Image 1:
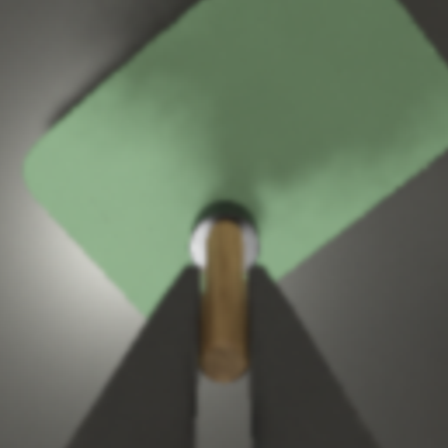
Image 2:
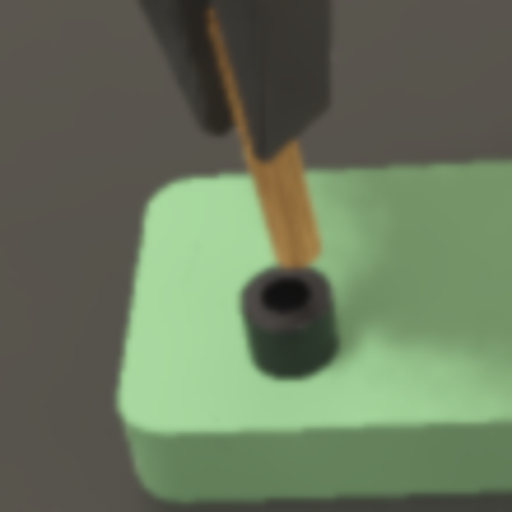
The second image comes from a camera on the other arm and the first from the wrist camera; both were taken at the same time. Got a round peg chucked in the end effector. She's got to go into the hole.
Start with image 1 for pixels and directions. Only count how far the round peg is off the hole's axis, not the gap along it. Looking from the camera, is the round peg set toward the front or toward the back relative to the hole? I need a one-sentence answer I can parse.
It is set toward the front.
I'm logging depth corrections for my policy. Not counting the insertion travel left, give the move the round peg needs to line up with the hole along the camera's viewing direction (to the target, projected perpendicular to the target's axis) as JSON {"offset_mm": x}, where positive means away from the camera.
{"offset_mm": 4}
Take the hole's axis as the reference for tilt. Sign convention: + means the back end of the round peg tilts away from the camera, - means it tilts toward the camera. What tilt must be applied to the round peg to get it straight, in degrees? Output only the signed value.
-5
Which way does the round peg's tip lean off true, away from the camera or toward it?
Toward
